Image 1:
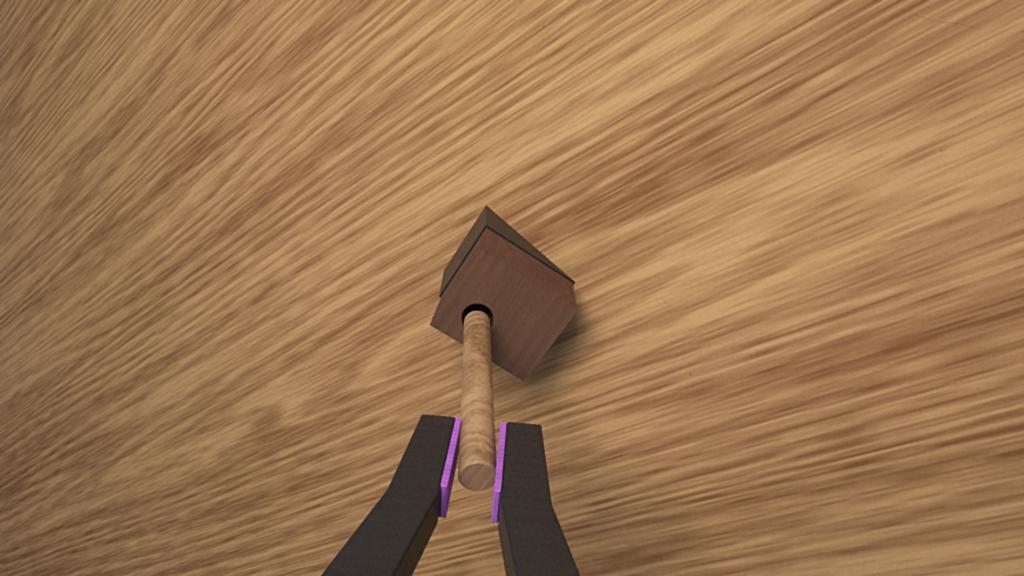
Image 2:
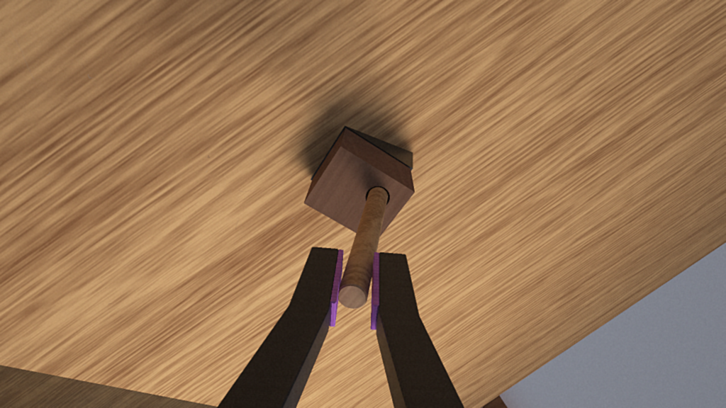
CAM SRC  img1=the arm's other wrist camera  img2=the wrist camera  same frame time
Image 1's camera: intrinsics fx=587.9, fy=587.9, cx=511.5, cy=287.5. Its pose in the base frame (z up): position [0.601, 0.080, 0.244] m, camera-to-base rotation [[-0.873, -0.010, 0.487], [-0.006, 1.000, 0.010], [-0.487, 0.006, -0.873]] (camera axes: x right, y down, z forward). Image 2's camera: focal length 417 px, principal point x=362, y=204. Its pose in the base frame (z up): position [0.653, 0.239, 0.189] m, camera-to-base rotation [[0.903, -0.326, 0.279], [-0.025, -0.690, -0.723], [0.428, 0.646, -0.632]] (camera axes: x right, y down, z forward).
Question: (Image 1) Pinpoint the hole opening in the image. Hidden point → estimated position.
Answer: x=477, y=318

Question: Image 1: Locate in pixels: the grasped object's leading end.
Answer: x=476, y=321

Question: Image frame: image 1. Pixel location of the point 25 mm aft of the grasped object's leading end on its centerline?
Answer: x=477, y=356

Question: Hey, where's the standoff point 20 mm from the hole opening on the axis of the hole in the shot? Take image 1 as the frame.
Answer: x=471, y=341

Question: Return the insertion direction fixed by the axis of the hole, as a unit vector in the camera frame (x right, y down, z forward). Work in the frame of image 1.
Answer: [0.04, -0.35, 0.94]

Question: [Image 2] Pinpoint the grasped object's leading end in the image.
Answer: x=378, y=195

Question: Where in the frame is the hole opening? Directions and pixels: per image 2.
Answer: x=377, y=197

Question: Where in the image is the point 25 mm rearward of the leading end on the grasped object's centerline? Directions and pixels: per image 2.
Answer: x=372, y=217

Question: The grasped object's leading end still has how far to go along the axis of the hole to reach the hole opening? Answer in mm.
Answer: 1 mm

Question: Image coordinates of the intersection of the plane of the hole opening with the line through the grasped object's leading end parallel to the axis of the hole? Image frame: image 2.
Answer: x=378, y=195

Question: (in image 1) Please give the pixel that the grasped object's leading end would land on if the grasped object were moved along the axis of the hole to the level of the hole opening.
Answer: x=477, y=321

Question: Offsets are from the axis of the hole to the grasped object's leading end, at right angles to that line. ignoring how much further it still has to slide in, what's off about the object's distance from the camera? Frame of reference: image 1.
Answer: it's too far

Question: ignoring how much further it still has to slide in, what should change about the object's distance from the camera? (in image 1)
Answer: make it closer

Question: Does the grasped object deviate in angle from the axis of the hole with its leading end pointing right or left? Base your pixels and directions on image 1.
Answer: Left

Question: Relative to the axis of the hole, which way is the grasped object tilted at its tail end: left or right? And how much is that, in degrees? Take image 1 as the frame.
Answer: 6° right

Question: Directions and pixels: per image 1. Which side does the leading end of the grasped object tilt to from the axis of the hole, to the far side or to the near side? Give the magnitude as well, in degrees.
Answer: 2° to the near side

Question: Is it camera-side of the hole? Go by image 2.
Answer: Yes.

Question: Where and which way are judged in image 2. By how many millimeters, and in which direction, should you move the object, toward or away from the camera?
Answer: 1 mm away from the camera

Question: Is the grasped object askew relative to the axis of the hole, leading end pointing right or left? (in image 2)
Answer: Right

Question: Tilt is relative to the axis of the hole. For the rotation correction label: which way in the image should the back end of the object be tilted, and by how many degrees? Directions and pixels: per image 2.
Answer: Right, 5°
